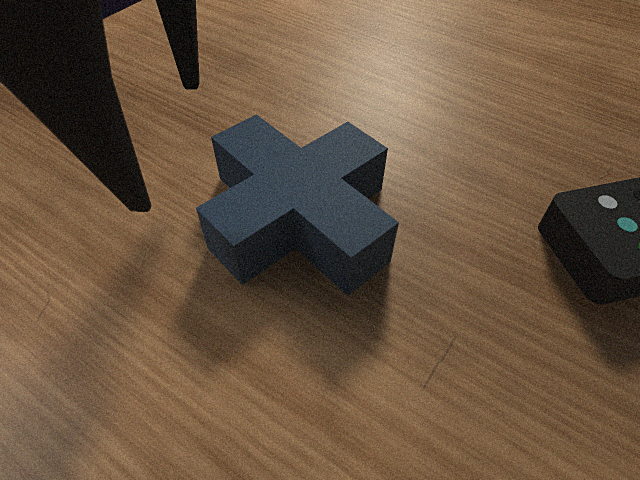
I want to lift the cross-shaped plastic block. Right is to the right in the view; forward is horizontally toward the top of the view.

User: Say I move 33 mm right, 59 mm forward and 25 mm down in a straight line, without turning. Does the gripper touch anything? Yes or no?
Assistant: Yes
